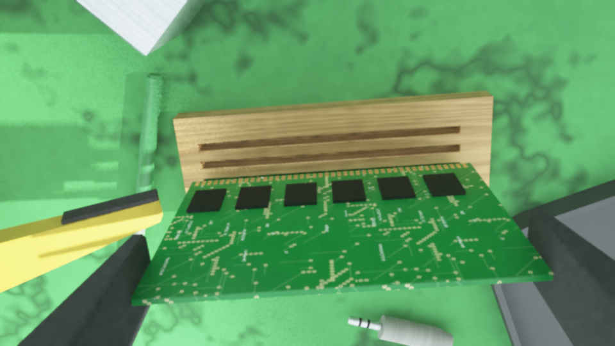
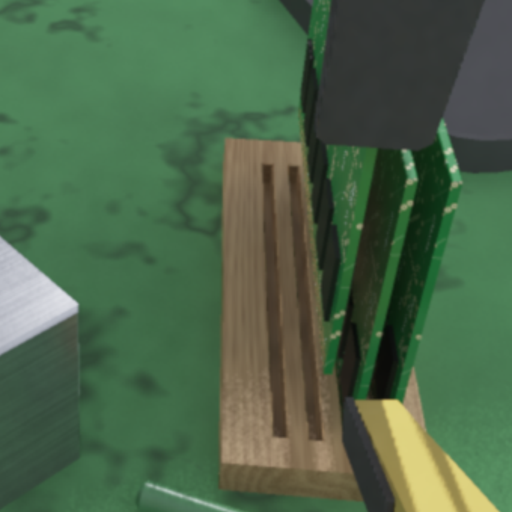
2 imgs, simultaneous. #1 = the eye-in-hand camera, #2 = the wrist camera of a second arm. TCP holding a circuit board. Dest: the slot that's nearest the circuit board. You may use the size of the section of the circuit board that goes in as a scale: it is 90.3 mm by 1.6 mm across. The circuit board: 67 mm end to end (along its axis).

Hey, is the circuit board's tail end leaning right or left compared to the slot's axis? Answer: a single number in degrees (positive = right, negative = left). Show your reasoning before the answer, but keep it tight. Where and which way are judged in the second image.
Leading end at [312, 222]
10 mm back along its center line: [318, 184]
If it were straight, that would be at [318, 184]
The difference has a component of 0.1 px left
At about 4.87 px/mm, that's 0.1 / 4.87 = 0.0 mm
Its tail end leans asin(0.0 / 10) = 0° that way
Answer: 0
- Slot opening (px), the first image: [329, 157]
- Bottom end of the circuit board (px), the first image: [330, 174]
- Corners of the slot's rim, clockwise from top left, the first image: [204, 162], [456, 144], [455, 152], [205, 168]
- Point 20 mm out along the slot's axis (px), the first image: [330, 178]
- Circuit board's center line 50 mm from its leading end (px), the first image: [336, 251]
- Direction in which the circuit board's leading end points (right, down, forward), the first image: [0.01, -0.37, 0.93]
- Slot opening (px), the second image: [303, 280]
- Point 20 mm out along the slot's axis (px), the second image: [314, 209]
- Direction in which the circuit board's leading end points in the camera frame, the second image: [0.00, 0.80, 0.61]
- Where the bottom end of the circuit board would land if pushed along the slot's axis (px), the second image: [302, 280]
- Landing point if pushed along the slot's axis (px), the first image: [329, 156]
